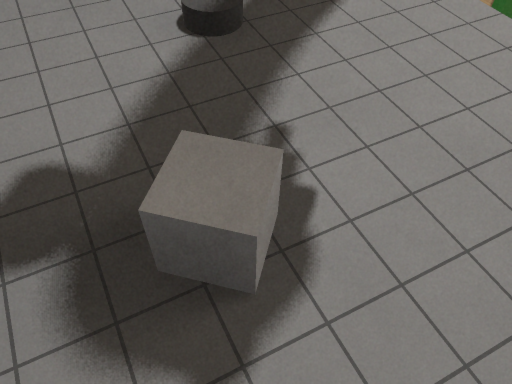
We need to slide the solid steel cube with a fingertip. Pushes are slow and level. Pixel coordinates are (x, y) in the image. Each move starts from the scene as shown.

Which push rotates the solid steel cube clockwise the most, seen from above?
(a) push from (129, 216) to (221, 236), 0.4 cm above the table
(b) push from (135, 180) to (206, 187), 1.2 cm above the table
(b)

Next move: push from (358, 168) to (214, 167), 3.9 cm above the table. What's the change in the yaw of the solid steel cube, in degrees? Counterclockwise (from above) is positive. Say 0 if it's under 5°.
33

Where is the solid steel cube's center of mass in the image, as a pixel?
(218, 212)

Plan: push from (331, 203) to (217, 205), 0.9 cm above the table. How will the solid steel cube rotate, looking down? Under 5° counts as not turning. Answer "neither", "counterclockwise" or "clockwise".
counterclockwise

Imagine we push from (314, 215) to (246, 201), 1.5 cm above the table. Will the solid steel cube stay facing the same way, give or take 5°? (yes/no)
no
